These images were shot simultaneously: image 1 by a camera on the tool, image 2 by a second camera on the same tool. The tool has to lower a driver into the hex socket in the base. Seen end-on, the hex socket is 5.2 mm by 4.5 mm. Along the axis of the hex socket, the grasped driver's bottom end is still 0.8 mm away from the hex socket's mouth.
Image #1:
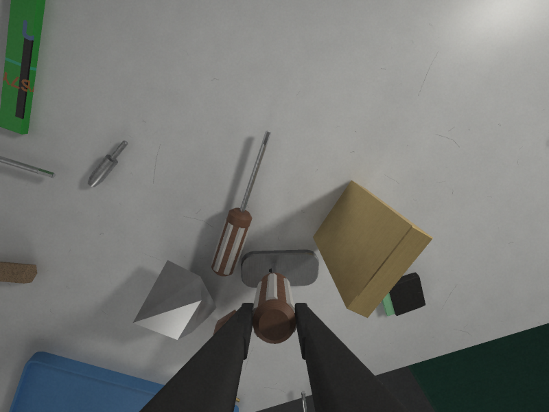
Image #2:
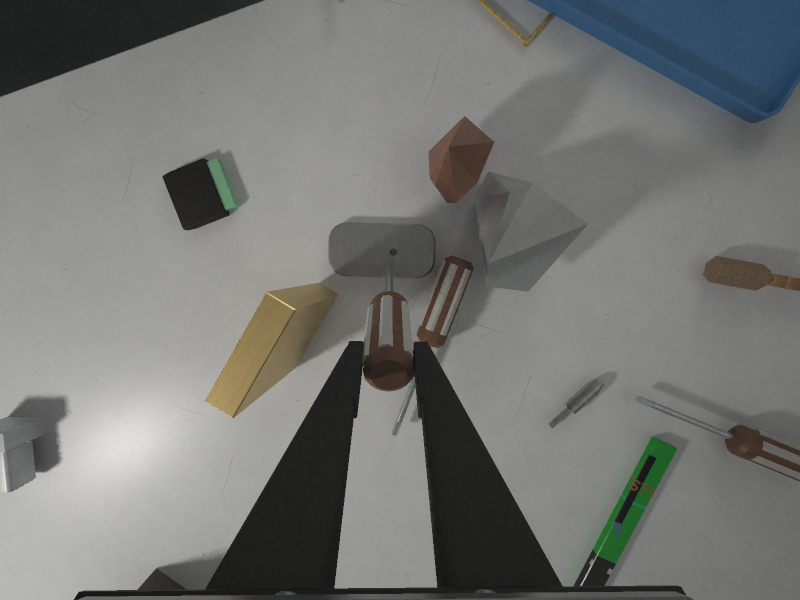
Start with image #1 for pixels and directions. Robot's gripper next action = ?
Tilt the driver's back end 2° to the right and 21° away from the viewer, pivoting on its tip. Move the driver 3.3 mm to the left and 6.1 mm away from the viewer. Then slide it straight in.
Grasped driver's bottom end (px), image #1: [274, 264]
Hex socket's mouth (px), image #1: [271, 270]
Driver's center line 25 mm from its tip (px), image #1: [274, 271]
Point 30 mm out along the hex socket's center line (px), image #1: [274, 290]
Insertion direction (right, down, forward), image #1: [-0.08, -0.35, 0.93]
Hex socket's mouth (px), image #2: [393, 252]
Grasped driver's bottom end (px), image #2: [389, 261]
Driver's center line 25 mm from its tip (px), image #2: [389, 275]
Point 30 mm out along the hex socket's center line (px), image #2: [389, 250]
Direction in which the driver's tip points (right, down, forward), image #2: [-0.02, -0.43, 0.90]
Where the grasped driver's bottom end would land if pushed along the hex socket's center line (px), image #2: [389, 261]
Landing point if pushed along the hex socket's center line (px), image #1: [274, 264]

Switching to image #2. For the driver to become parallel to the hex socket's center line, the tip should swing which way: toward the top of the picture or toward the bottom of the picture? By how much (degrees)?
20° down
